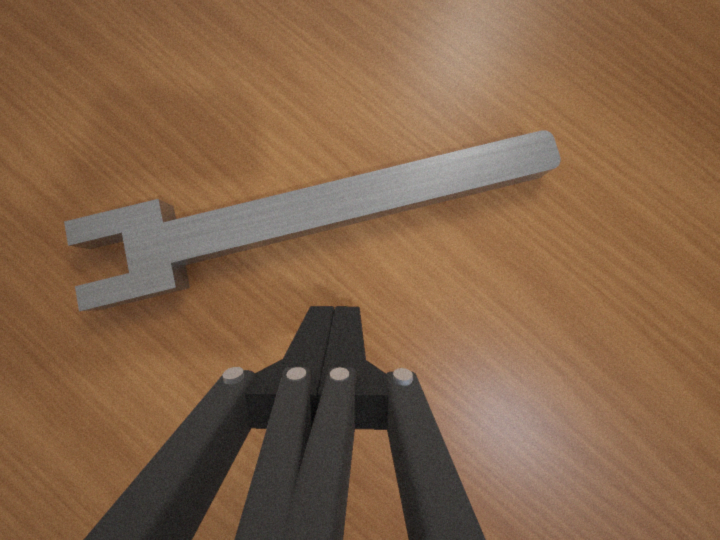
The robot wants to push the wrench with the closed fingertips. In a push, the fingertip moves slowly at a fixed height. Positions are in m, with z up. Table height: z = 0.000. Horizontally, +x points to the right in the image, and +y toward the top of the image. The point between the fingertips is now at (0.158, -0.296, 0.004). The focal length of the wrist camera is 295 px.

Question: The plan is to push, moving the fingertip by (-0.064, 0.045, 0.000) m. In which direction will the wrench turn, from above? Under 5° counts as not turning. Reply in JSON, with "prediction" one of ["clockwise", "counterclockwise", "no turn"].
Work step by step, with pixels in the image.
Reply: The push goes from (334, 318) to (178, 204).
In the image, it goes mostly left.
The center of mass is at (298, 214).
The push's line passes below the center of mass.
Pushing left, below the center of mass, turns it clockwise.
Answer: {"prediction": "clockwise"}

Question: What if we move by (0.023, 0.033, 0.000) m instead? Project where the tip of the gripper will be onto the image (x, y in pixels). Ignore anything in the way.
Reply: (394, 235)
